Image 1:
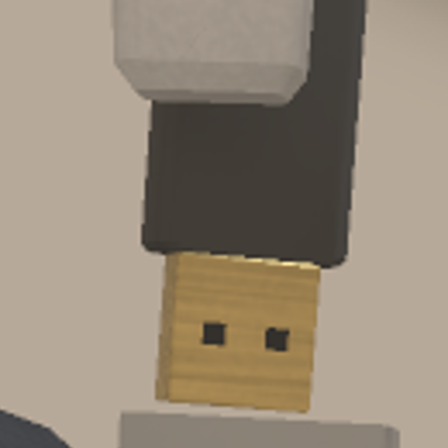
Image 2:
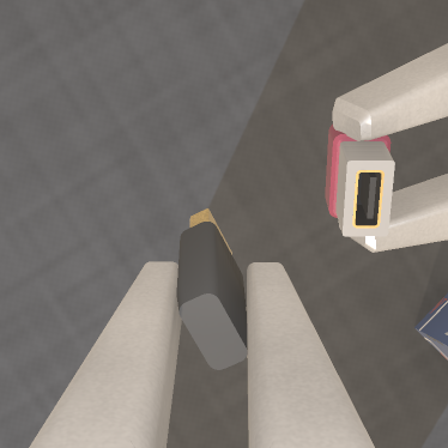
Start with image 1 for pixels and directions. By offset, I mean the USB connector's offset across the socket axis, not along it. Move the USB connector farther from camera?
No
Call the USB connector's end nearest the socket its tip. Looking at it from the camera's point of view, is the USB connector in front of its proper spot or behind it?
behind
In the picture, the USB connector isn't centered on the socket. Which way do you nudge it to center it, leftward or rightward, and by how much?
Rightward, 2.3 mm
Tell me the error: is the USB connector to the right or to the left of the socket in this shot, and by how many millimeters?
To the left, 2.3 millimeters
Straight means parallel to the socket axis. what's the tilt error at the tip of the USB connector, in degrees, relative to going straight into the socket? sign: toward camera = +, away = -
-2°
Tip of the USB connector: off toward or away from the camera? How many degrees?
Away, 2°
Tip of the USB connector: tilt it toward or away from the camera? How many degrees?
Toward, 2°
